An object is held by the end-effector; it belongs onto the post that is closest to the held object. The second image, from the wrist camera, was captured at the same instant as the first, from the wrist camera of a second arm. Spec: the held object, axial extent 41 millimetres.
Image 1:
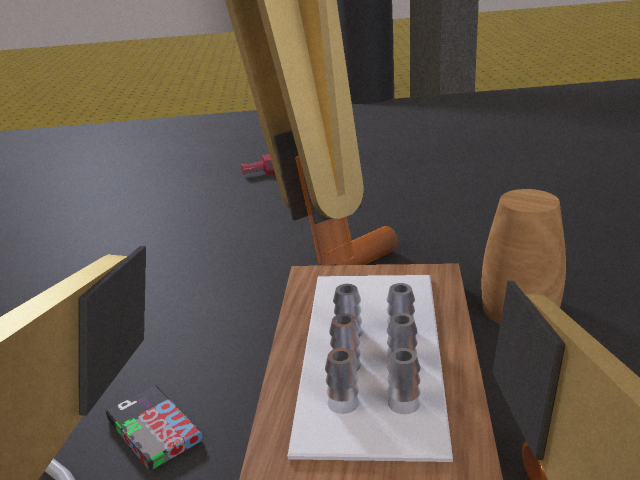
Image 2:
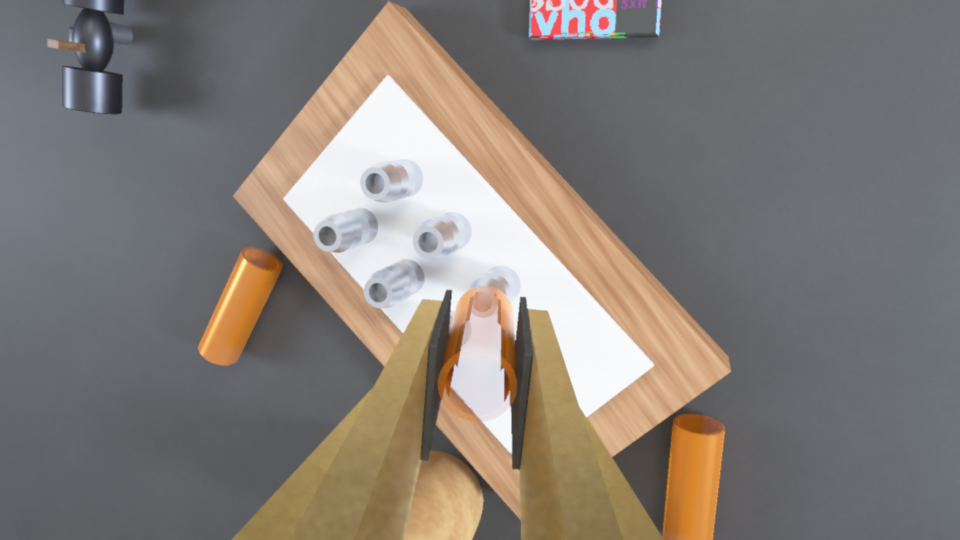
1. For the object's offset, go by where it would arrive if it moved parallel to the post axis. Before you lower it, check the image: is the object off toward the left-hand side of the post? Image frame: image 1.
Yes
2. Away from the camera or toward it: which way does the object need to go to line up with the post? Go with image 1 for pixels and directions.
toward
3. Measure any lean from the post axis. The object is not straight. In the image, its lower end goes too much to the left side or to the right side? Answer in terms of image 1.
right
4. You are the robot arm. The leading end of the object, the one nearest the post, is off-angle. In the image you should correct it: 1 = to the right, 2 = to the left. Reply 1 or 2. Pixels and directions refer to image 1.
2
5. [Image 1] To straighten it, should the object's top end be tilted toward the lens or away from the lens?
Toward the lens, 13 degrees.
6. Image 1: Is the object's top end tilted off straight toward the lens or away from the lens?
Away from the lens, 13 degrees.
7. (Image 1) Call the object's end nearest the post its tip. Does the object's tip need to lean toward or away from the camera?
It needs to lean away from the camera.
